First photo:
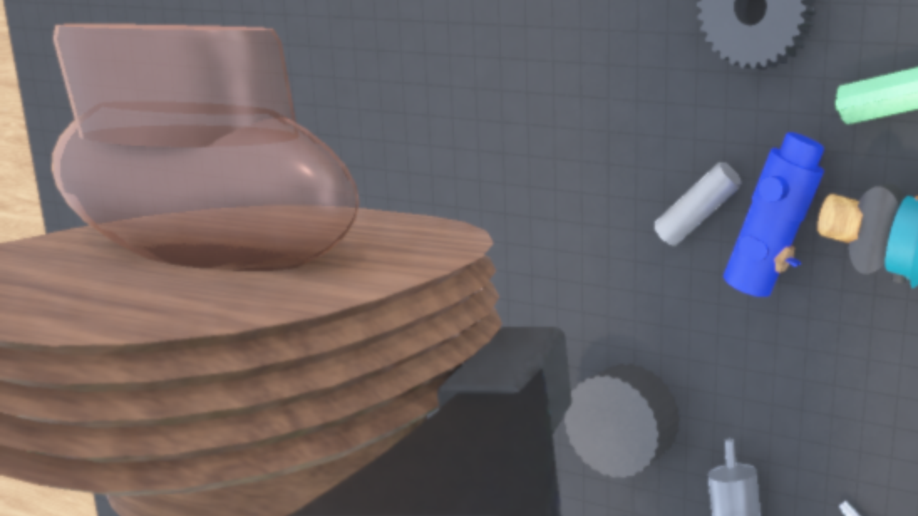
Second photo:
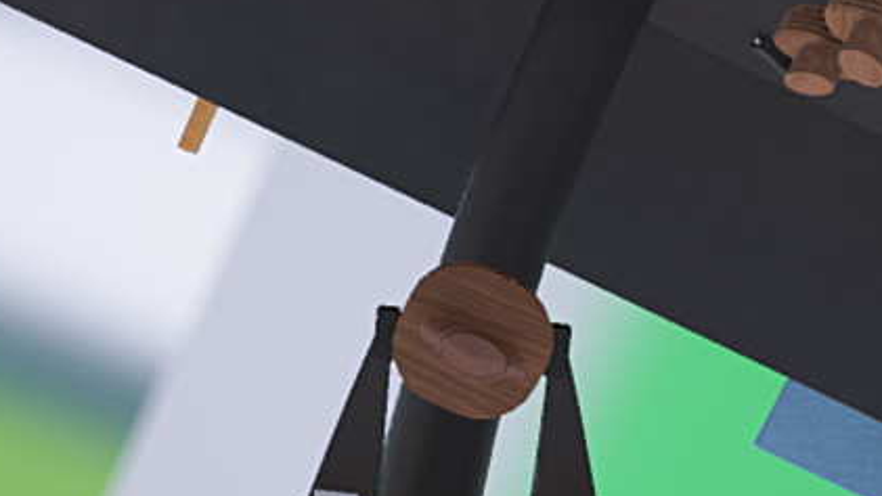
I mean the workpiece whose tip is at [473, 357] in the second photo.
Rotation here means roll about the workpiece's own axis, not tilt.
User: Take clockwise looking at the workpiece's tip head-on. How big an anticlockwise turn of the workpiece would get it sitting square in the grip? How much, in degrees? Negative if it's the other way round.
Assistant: 19

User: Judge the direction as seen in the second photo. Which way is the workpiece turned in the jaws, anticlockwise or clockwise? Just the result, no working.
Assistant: clockwise
